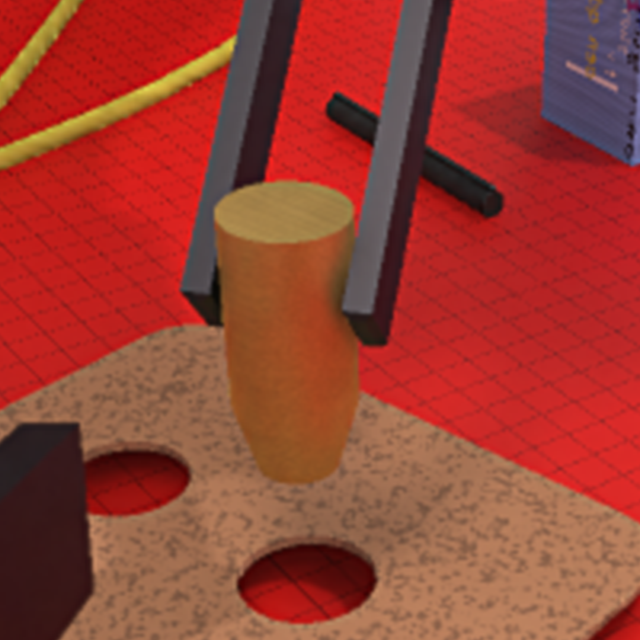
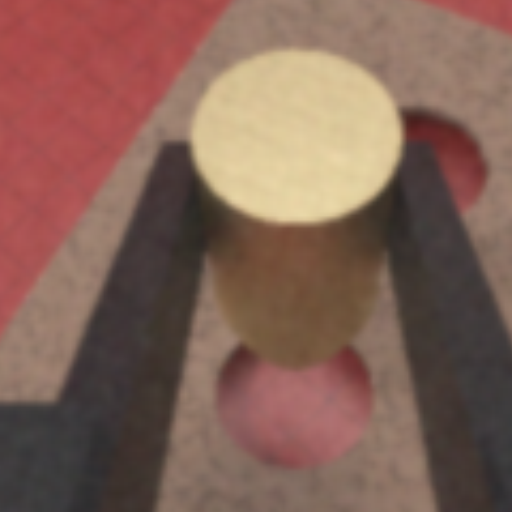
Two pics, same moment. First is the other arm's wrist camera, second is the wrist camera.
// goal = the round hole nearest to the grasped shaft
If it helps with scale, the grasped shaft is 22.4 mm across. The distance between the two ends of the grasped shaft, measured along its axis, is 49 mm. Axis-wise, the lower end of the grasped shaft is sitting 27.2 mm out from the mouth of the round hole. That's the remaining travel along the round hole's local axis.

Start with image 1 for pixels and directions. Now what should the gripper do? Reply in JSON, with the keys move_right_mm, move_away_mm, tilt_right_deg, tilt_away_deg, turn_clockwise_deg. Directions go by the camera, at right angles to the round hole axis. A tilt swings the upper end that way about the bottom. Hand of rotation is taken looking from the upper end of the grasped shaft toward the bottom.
{"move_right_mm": 0.3, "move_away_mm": 0.2, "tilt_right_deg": 0, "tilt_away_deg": 0, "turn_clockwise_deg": 0}

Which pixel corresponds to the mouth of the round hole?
(307, 577)

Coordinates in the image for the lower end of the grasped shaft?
(298, 460)

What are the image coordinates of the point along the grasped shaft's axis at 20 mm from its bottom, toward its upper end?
(293, 365)

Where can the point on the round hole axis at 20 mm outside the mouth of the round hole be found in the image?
(302, 492)

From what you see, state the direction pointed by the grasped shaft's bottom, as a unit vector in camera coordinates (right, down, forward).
[-0.04, 0.81, 0.58]

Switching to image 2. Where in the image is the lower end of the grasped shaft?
(296, 323)

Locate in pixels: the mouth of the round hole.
(294, 393)

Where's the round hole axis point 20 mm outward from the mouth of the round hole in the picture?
(294, 345)

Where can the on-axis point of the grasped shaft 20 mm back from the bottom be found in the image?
(296, 259)

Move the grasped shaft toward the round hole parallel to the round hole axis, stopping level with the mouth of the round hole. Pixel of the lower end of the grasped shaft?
(295, 391)

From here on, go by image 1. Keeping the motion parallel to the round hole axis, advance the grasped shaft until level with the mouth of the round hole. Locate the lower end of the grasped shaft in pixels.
(305, 578)

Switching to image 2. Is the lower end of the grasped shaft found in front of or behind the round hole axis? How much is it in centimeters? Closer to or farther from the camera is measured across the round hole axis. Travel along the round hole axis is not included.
0.03 cm behind
